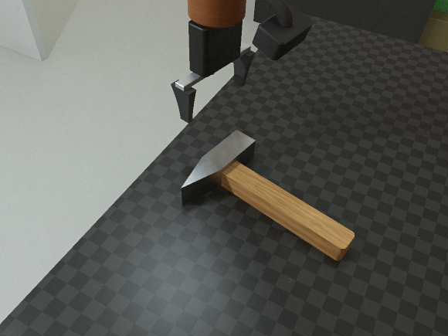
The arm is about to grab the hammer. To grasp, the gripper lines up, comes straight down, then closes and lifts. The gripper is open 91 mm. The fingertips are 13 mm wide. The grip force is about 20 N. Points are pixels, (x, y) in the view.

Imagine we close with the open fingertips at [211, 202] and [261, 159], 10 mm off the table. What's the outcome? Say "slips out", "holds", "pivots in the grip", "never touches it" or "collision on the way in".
holds
